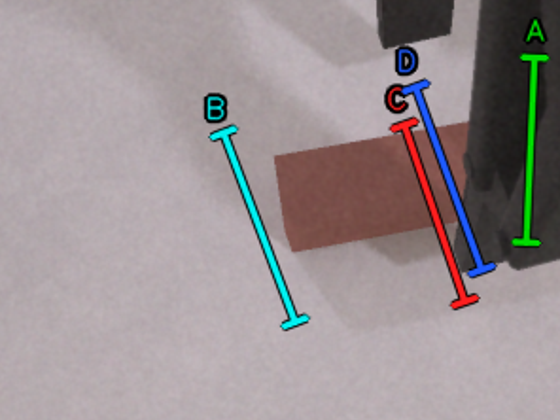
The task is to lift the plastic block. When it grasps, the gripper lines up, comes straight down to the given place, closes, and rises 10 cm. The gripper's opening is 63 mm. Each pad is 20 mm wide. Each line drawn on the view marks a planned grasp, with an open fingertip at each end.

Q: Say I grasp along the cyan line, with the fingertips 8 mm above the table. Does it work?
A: No.
